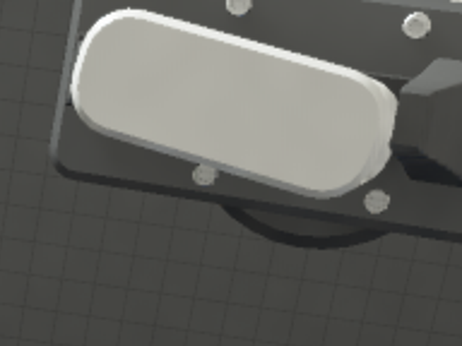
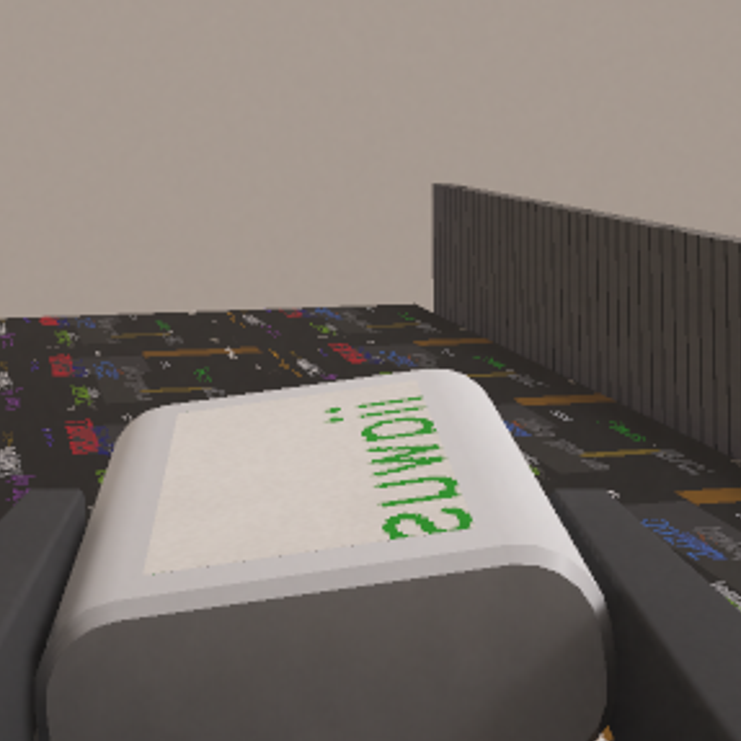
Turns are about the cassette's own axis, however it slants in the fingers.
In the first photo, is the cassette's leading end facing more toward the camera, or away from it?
Toward
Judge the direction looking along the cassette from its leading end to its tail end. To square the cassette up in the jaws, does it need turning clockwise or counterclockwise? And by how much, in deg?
Counterclockwise, 8 degrees
